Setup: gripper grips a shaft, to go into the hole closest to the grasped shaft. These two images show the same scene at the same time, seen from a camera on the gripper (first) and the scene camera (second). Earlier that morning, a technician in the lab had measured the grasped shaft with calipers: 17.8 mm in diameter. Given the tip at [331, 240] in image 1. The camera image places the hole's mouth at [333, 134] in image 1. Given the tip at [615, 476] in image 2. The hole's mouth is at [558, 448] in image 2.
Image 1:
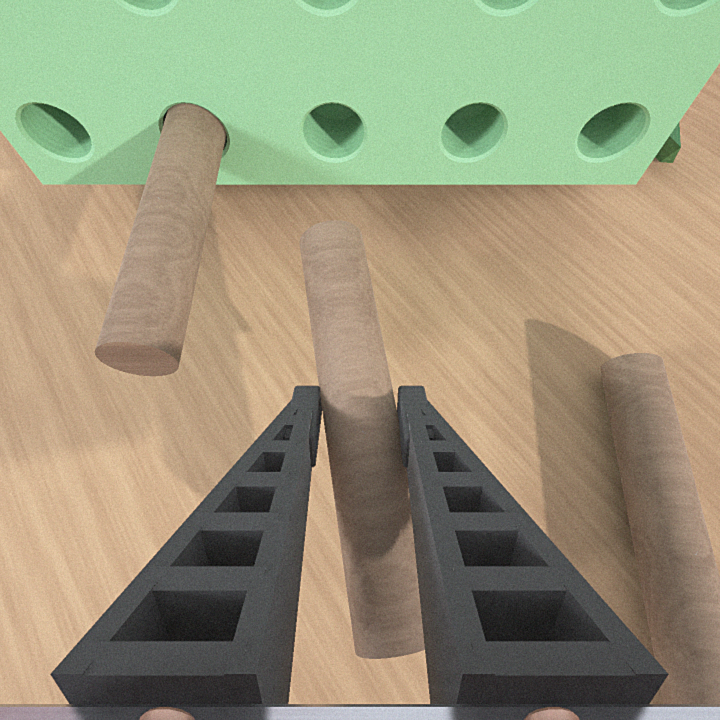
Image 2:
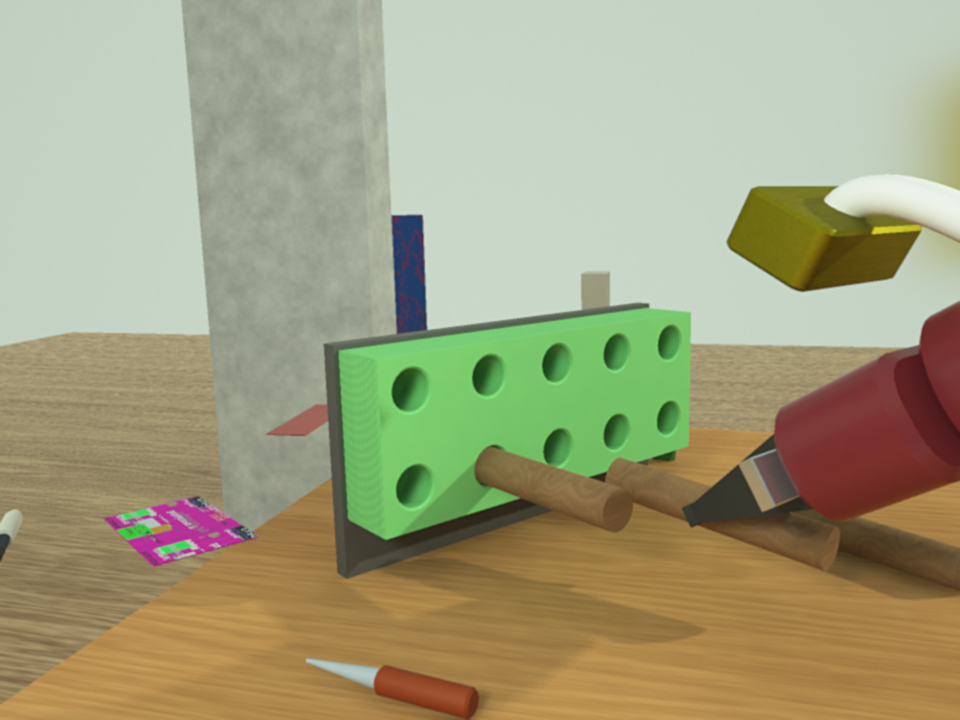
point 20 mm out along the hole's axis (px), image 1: [331, 180]
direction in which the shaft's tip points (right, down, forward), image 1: [-0.16, -0.92, 0.36]
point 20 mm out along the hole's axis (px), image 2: [587, 457]
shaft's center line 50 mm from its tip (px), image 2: [715, 509]
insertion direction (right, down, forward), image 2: [-0.62, -0.12, 0.77]
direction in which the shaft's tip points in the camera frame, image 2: [-0.74, -0.20, 0.64]
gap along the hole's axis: 38 mm
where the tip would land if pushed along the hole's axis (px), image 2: [558, 458]
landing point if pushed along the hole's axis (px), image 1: [334, 148]
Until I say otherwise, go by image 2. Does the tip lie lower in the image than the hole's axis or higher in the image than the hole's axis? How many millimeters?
lower, 5 mm
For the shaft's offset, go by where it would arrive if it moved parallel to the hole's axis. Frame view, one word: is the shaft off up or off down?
down
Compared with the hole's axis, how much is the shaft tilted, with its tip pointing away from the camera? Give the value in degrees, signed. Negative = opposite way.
-11
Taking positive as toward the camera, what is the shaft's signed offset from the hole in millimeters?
-2 mm
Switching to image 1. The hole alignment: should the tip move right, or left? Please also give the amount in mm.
0 mm
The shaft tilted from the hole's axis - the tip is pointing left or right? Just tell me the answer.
left
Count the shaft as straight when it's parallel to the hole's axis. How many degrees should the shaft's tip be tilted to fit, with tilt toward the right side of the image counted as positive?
10°
